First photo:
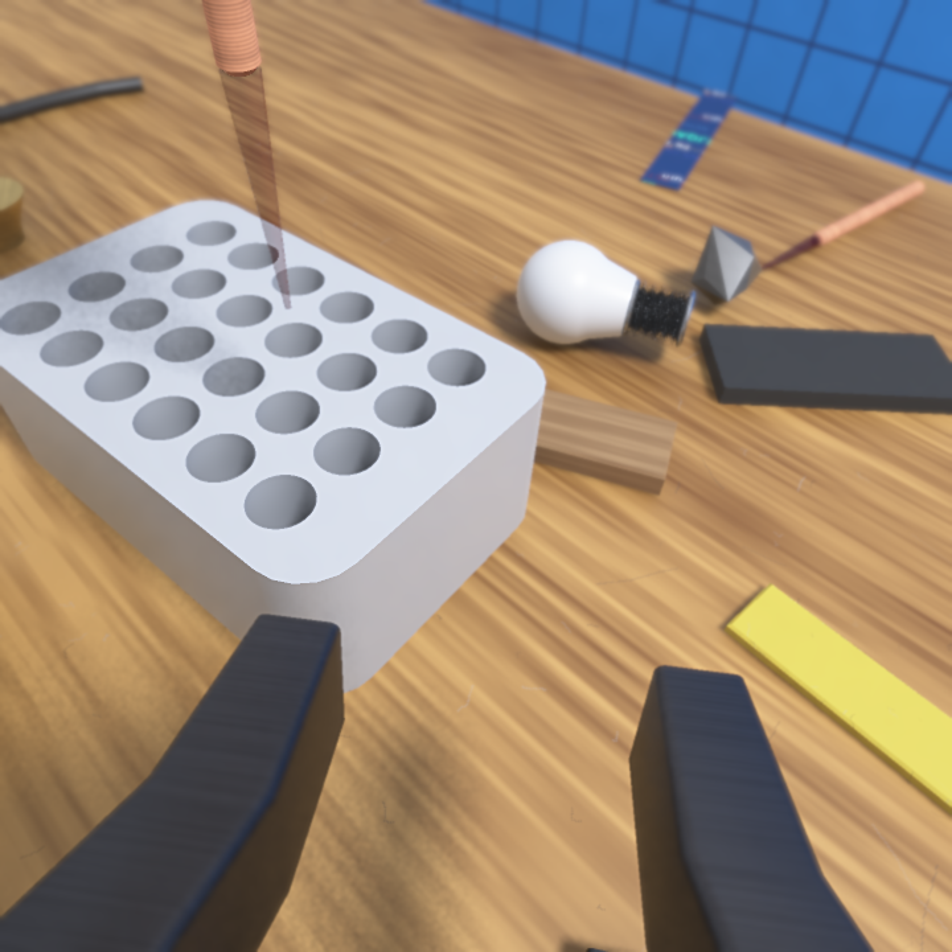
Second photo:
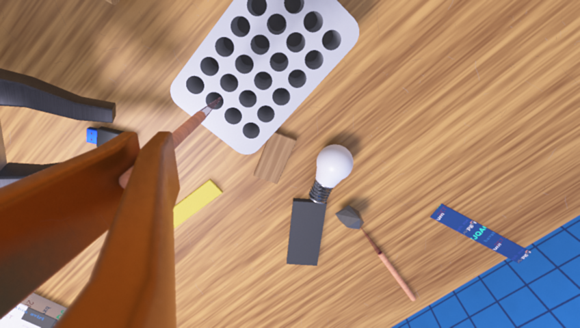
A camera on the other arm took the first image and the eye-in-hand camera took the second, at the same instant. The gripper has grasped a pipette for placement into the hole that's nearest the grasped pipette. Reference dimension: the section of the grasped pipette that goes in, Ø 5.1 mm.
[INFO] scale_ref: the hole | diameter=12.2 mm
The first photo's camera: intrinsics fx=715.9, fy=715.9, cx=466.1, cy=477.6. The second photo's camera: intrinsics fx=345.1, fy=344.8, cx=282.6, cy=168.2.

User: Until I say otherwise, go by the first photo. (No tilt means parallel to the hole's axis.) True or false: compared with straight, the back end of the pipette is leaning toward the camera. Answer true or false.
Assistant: true
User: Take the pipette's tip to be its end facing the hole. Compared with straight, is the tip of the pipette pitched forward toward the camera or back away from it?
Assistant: The tip is pitched back away from the camera.
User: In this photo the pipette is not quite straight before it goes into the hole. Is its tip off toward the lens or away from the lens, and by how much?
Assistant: Away from the lens, 6°
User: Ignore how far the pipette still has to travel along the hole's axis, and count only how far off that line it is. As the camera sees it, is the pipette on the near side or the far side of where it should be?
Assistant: the near side
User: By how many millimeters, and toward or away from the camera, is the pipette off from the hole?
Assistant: 2.8 mm toward the camera.
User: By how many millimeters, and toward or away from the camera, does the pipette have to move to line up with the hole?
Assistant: 2.8 mm away from the camera.
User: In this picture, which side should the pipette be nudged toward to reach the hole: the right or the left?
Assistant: It should be nudged toward the left.
